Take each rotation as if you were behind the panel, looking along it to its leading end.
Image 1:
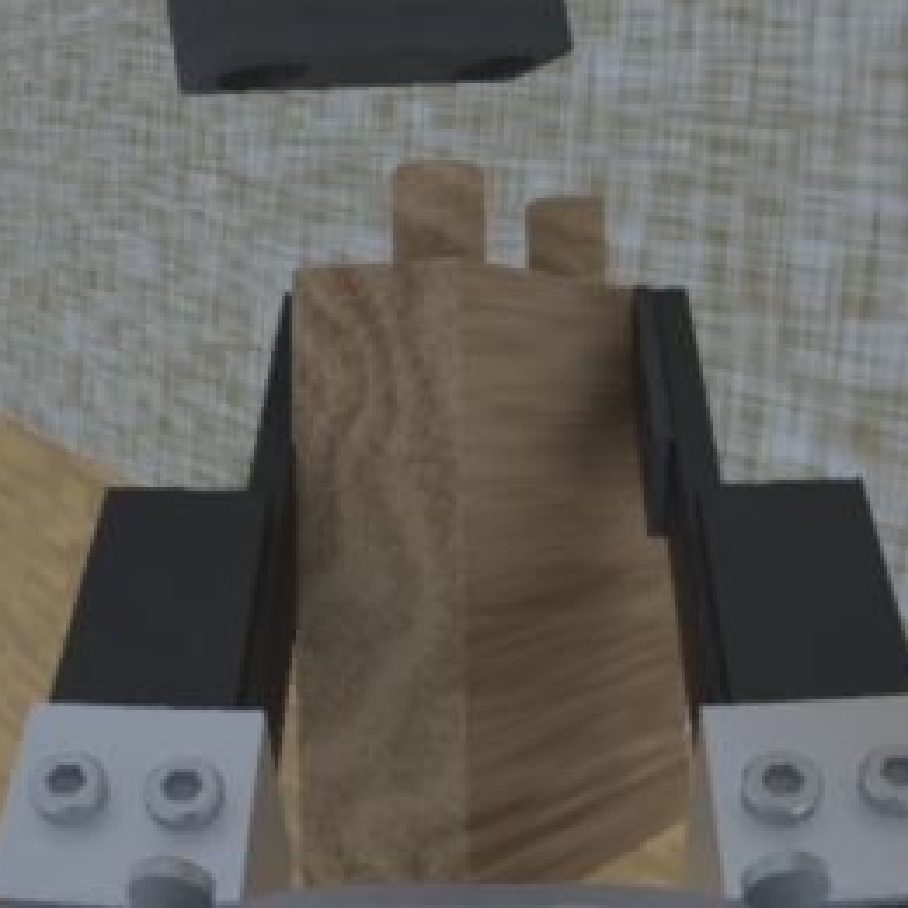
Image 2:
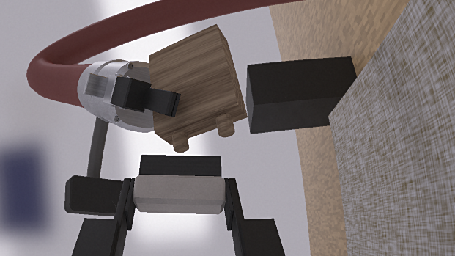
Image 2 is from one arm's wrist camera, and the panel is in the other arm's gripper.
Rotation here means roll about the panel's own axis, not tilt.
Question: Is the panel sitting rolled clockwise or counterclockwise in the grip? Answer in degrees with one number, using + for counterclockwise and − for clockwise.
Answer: 29
